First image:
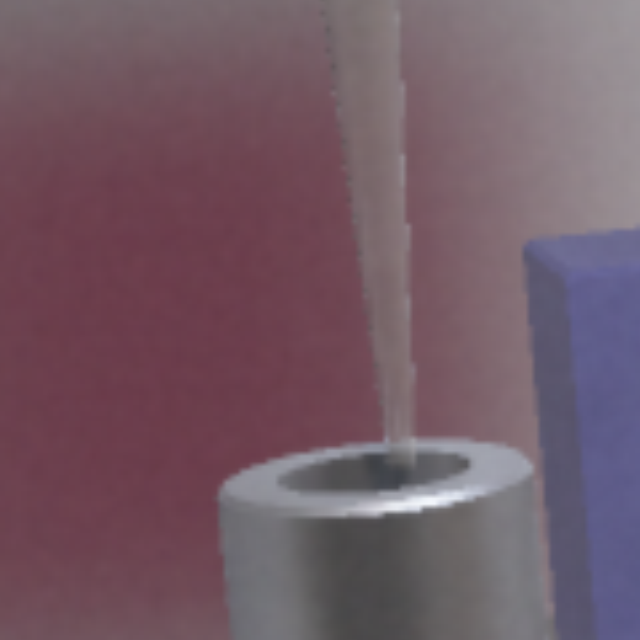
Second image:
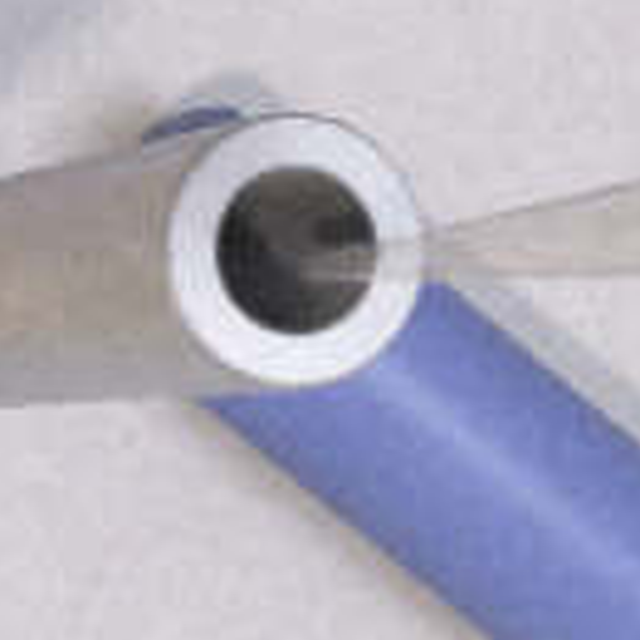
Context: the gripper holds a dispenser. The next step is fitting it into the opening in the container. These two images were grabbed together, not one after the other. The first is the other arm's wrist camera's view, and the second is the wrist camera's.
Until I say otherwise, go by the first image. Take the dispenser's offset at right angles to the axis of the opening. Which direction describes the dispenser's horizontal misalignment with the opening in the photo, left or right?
Right
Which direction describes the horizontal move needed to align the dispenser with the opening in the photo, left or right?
Left
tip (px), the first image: (402, 464)
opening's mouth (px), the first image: (375, 472)
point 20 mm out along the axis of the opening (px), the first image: (336, 63)
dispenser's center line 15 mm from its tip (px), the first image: (374, 161)
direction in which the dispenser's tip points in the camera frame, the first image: [0.07, 0.98, 0.18]
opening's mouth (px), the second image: (296, 250)
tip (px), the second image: (313, 269)
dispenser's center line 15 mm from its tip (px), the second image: (458, 251)
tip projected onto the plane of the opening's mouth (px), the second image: (312, 269)
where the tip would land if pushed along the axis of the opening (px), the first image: (402, 467)
